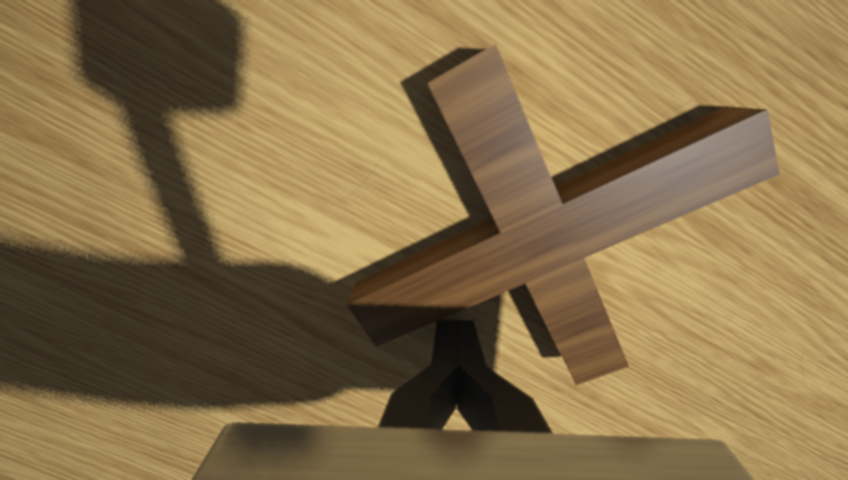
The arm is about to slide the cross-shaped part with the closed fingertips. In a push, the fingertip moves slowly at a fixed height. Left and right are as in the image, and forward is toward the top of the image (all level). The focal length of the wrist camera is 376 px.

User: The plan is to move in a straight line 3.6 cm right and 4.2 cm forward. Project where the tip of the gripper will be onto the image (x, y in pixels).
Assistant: (553, 250)

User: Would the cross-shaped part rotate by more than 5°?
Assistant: Yes

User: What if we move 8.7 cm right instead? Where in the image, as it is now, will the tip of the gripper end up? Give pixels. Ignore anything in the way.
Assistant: (662, 344)

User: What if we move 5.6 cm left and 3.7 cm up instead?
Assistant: (293, 406)

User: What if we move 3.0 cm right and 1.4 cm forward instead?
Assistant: (529, 313)
